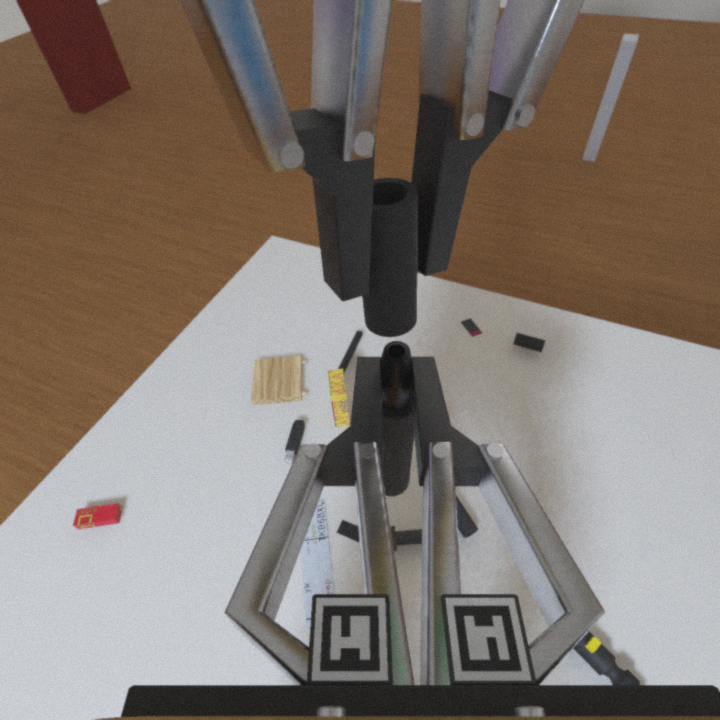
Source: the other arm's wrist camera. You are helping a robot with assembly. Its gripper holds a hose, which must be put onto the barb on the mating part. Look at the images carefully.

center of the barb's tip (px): (396, 350)
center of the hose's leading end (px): (390, 319)
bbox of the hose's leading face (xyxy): [364, 302, 416, 337]
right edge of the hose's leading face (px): (417, 319)
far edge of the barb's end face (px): (397, 340)
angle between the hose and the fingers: 7°
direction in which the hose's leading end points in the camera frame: [0.09, 0.68, 0.73]
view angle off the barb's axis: 40°
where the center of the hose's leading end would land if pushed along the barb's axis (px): (390, 341)
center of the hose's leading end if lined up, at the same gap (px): (397, 329)

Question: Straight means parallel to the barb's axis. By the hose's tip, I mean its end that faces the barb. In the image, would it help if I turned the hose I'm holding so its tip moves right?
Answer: No

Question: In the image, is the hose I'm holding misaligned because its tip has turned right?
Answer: Yes

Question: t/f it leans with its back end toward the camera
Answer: false

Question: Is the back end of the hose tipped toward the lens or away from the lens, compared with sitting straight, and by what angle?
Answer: Away from the lens, 4°

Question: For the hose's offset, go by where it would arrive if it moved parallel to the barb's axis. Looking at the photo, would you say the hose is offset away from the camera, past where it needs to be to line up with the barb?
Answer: Yes

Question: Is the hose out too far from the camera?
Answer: Yes

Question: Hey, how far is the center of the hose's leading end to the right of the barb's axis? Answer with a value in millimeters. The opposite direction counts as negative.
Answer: -2.2

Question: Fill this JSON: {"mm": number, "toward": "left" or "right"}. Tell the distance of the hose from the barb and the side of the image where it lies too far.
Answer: {"mm": 2.2, "toward": "left"}
